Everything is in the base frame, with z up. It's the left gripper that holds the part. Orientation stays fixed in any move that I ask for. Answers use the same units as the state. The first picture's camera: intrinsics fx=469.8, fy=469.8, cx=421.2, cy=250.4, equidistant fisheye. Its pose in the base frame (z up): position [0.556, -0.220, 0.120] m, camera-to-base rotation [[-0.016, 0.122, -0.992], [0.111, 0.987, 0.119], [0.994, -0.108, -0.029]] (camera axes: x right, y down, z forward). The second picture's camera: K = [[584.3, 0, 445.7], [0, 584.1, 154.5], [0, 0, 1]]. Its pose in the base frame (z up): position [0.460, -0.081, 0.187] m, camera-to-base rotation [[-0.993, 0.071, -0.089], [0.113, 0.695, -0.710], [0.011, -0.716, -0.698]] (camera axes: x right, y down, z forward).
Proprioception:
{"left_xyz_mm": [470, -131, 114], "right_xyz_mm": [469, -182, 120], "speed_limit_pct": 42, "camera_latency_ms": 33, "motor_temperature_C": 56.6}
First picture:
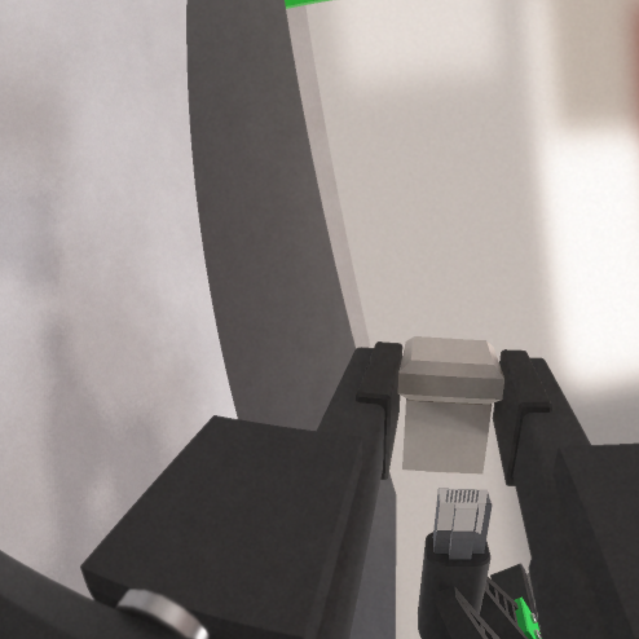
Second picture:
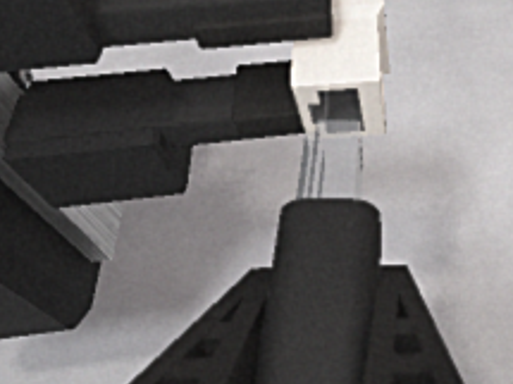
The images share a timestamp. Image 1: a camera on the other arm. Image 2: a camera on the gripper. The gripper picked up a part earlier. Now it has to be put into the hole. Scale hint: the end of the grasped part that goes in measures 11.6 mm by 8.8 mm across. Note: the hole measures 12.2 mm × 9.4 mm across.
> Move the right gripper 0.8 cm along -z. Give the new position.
[469, -182, 112]
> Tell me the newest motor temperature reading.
56.6 C
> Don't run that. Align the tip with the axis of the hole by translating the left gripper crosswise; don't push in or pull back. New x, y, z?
[471, -132, 108]
